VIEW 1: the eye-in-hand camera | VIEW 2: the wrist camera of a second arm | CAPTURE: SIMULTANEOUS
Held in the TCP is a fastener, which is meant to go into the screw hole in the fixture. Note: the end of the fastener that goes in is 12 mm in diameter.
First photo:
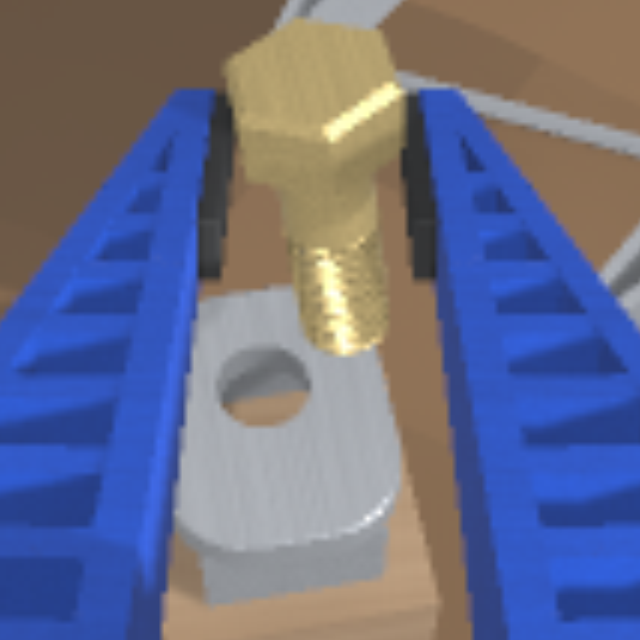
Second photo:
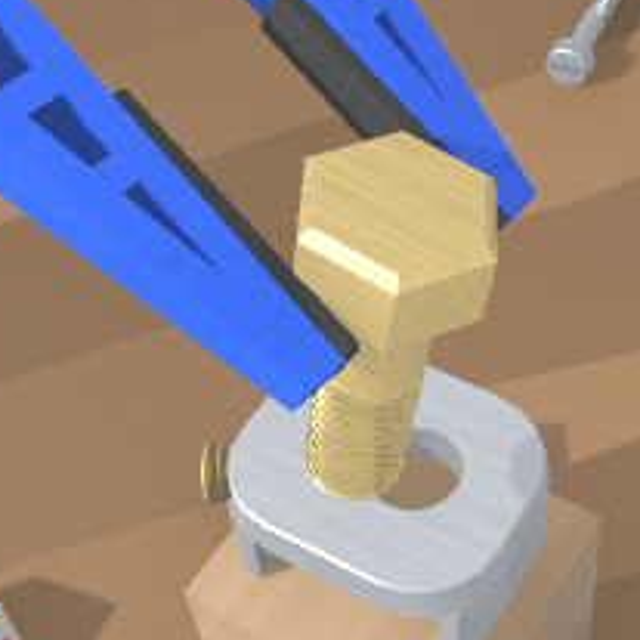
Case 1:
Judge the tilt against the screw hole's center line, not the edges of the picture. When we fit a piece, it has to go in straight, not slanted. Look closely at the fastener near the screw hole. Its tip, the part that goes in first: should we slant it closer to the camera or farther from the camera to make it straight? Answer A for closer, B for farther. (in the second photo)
A

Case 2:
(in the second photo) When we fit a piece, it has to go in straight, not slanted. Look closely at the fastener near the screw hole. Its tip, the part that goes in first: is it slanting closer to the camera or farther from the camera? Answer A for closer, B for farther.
B
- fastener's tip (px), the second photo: (353, 460)

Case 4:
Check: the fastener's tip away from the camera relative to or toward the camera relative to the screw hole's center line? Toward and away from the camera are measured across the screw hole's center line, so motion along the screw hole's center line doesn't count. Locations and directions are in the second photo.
toward
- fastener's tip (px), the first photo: (345, 322)
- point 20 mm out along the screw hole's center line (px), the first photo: (258, 314)
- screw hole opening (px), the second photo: (414, 467)
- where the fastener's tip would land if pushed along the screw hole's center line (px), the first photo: (343, 377)
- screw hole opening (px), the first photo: (263, 386)
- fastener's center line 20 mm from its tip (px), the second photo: (371, 361)

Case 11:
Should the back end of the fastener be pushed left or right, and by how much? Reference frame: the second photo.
Left, 10.2°
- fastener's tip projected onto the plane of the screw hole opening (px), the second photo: (363, 530)
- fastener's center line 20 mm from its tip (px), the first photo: (331, 221)
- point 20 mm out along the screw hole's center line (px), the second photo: (405, 375)
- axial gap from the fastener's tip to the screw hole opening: 15.7 mm
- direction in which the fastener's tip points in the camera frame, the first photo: [0.10, 0.73, 0.67]

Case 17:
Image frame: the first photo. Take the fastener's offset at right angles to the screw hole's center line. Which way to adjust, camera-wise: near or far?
Near.

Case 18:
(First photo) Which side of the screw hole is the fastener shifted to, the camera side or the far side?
The far side, 1.2 mm.

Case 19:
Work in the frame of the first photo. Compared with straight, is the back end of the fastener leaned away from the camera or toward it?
Away from the camera

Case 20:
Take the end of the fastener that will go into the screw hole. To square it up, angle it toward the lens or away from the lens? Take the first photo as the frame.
Away from the lens
